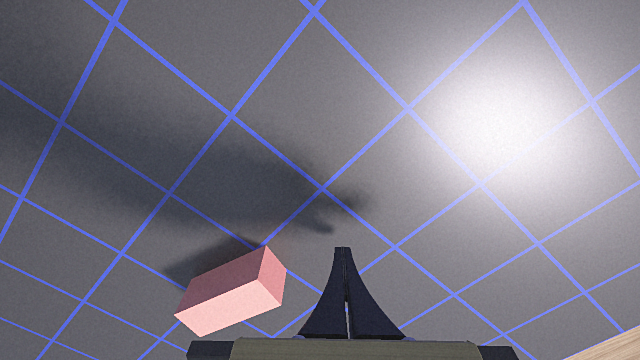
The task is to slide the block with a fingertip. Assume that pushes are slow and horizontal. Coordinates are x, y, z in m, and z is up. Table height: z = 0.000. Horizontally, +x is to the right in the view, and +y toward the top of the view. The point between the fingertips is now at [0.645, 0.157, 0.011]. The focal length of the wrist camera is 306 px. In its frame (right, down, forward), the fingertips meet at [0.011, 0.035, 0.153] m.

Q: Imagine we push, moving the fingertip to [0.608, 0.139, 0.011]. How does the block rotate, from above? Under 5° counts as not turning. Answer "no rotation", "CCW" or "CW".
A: no rotation

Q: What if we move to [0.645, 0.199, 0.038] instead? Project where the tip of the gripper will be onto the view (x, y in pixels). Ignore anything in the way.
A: [350, 210]
